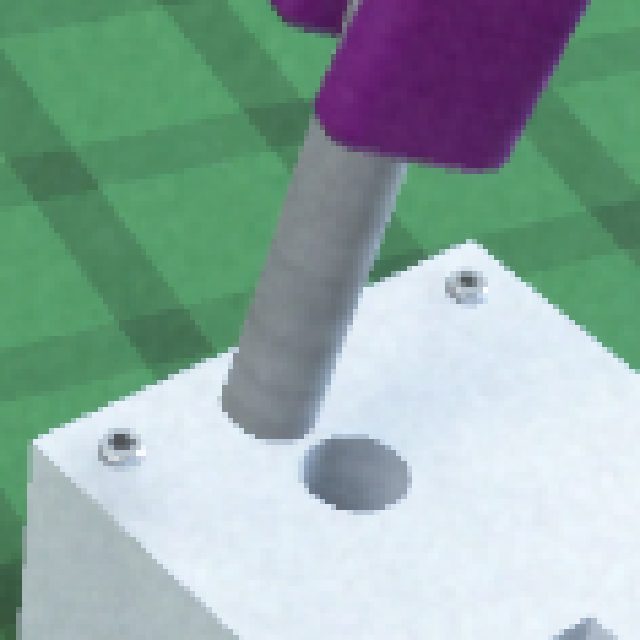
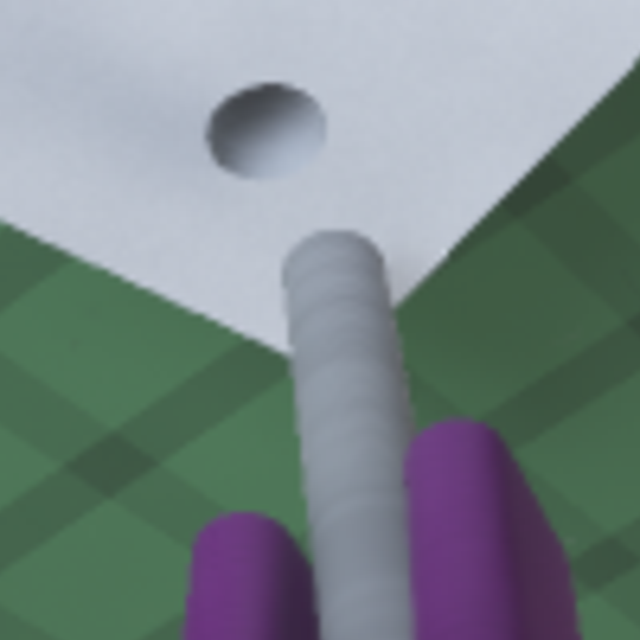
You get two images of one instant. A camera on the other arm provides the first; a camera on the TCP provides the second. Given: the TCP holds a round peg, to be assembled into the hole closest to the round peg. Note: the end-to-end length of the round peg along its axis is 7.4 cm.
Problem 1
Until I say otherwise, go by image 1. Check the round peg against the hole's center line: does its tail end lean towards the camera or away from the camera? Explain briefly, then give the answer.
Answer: If it were straight, the round peg would be seen about 49° from end-on
It's seen about 51° from end-on
Its tail end leans 51 - 49 = 2° away from the camera, so its leading end points towards the camera
Answer: Away
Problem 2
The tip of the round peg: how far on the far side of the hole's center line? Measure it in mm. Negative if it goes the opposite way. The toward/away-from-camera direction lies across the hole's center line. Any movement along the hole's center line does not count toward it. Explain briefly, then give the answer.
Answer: Image 1: leading end at [266, 414], hole at [355, 473]
Image 2: leading end at [333, 268], hole at [267, 133]
Let g be the gap along the axis, d the offset away from image 1's camera, and s the offset to the right in image 1
s ≈ -8.2 mm
In image 1 it looks 3.7 mm out along the axis: 0.74 g + 0.67 d + 0.01 s = 3.7
In image 2 it looks 3.2 mm across the axis (right is positive): -1.0 d + 0.01 s = 3.2
Solving: g = 8.1 mm, d = -3.3 mm
Answer: -3.3
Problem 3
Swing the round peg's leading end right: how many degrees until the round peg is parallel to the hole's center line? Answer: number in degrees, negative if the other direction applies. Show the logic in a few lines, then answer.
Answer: Leading end at [266, 414]
20 mm back along its center line: [330, 229]
If it were straight, that would be at [291, 226]
The difference has a component of 38.6 px right
At about 12.55 px/mm, that's 38.6 / 12.55 = 3.1 mm
Its tail end leans asin(3.1 / 20) = 9° that way, so its leading end points left
Answer: 9
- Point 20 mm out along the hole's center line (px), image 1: [384, 295]
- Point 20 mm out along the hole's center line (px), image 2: [298, 300]
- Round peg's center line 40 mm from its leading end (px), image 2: [382, 604]
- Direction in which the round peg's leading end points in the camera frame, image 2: [-0.12, -0.56, 0.82]
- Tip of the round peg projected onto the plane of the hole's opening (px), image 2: [320, 203]
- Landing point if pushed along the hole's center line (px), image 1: [257, 485]
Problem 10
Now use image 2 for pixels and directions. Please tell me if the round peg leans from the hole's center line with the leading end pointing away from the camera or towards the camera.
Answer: Away
